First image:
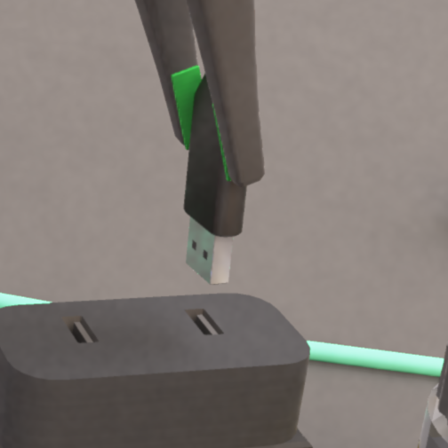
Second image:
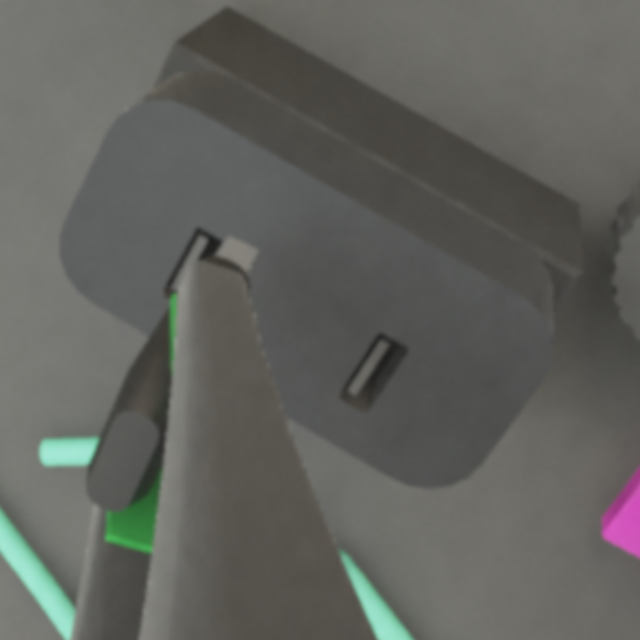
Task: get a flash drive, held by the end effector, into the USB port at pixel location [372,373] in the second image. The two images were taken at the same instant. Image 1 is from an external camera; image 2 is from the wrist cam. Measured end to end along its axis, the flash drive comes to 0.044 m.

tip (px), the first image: [206, 273]
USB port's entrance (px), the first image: [79, 329]
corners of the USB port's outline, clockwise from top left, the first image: [60, 316], [81, 315], [99, 341], [78, 343]
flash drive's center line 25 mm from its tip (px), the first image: [217, 164]
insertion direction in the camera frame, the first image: [-0.08, 0.91, 0.40]
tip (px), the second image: [226, 280]
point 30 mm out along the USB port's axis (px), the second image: [340, 479]
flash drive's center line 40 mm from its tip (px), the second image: [134, 440]
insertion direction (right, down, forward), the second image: [0.27, -0.35, 0.90]
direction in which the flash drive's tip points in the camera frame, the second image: [0.27, -0.39, 0.88]
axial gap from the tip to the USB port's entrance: 16.8 mm
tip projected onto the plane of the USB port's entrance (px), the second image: [254, 237]
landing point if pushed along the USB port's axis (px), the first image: [196, 342]
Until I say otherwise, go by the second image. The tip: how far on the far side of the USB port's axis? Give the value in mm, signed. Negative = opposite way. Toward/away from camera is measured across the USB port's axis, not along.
-11.6
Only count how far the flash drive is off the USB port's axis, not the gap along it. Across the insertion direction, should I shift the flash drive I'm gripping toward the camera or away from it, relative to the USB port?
I should shift it away from the camera.
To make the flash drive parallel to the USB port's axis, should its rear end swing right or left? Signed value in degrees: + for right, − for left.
-1
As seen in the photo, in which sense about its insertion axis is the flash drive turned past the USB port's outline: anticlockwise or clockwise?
anticlockwise
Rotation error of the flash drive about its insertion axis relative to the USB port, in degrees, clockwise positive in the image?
-4
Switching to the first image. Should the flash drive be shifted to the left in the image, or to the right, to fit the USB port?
It should be shifted to the left.
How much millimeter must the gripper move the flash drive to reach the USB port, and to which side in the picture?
25.7 mm to the left
